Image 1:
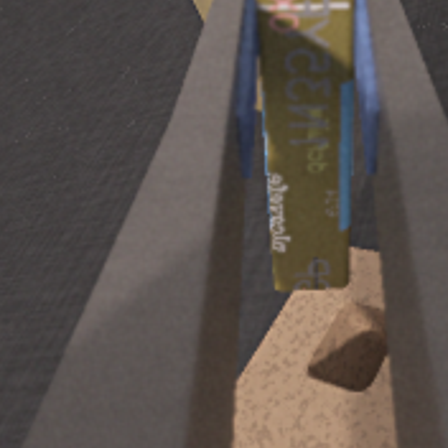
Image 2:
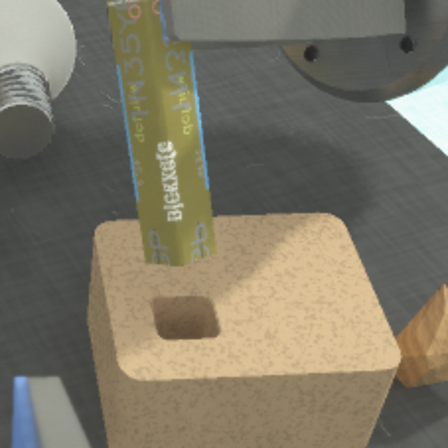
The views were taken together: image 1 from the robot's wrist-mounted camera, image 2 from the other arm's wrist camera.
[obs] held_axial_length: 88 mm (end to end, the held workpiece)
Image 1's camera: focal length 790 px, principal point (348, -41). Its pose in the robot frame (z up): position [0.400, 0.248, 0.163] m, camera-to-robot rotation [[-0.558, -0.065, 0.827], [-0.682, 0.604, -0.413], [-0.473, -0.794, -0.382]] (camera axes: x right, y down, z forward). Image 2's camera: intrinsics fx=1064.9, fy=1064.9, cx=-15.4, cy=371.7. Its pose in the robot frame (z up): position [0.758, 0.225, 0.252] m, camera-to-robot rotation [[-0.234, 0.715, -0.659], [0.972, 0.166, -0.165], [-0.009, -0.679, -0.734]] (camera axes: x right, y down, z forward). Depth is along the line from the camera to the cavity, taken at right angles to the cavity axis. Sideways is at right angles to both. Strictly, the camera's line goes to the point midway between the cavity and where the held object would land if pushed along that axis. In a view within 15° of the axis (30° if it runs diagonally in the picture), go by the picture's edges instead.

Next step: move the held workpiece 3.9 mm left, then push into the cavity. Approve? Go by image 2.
Not yet. That move goes the wrong way. Swing the held workpiece's upper end 17° right and 25° toward the camera, pivoting on its tip. Roll it 36° clockwise, as seen from its upper end. Move the held workpiece 3.9 mm right. Then push it straight in.
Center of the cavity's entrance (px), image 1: (353, 343)
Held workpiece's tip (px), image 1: (311, 257)
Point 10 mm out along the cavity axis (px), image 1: (330, 313)
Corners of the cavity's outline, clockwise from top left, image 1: (343, 298), (405, 313), (364, 394), (301, 372)
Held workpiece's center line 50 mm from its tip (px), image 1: (307, 68)
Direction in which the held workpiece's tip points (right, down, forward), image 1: [-0.01, 0.83, 0.55]
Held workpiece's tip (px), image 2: (180, 257)
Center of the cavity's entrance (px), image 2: (184, 316)
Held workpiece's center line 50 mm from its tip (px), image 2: (155, 70)
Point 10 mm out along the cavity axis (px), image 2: (189, 290)
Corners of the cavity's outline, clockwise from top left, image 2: (149, 296), (209, 293), (221, 336), (159, 339)
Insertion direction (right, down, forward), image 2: [0.01, 0.68, 0.73]
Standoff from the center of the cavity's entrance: 22.5 mm
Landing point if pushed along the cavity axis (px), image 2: (171, 316)
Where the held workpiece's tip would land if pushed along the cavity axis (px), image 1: (363, 326)
